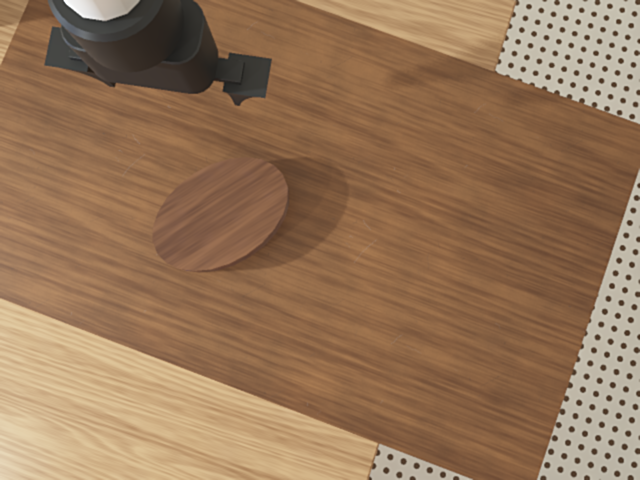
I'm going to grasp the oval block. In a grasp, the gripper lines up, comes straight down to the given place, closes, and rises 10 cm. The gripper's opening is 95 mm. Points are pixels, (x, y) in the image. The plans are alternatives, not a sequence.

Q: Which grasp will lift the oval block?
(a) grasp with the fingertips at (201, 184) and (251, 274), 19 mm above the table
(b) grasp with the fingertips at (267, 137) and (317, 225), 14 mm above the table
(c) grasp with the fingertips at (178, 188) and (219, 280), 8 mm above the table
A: (c)

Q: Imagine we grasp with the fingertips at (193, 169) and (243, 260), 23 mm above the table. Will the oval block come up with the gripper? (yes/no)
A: yes

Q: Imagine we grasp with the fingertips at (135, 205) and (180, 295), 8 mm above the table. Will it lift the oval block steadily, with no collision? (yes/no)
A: no

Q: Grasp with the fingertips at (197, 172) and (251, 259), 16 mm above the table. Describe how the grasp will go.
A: It's held firmly, and lifts cleanly.

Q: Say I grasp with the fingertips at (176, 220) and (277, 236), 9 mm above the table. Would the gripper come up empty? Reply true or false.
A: true
